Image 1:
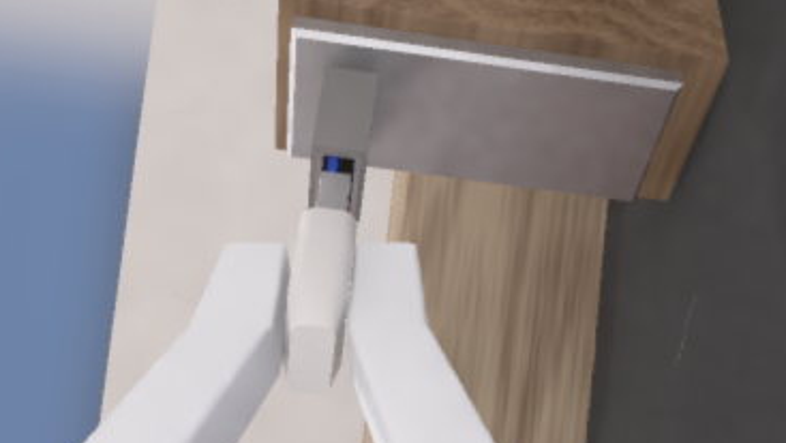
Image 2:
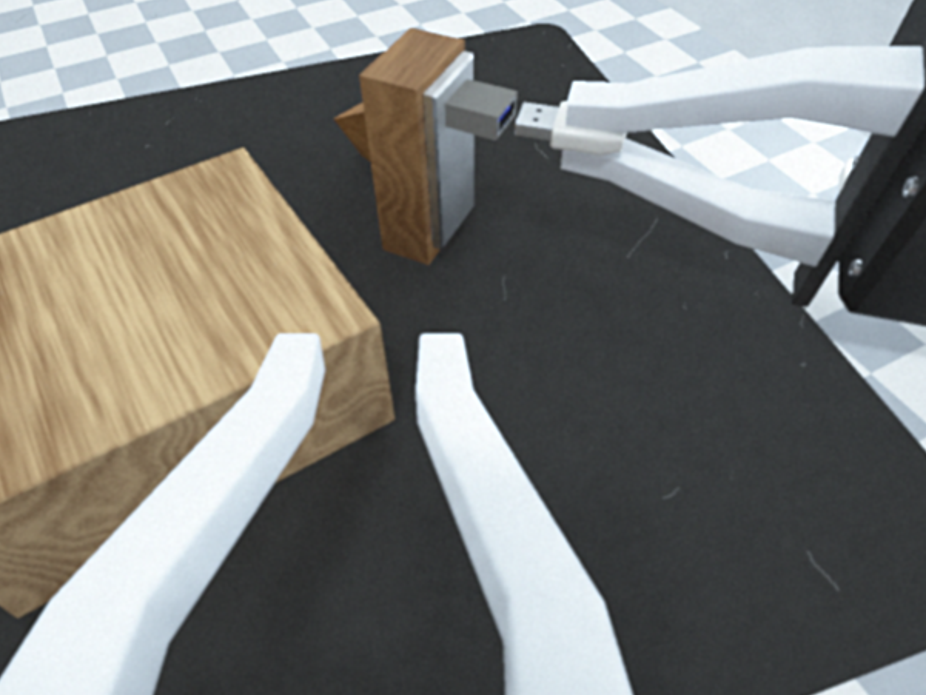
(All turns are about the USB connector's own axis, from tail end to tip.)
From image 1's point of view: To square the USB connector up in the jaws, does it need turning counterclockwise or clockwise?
Counterclockwise
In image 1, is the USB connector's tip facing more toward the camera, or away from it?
Away
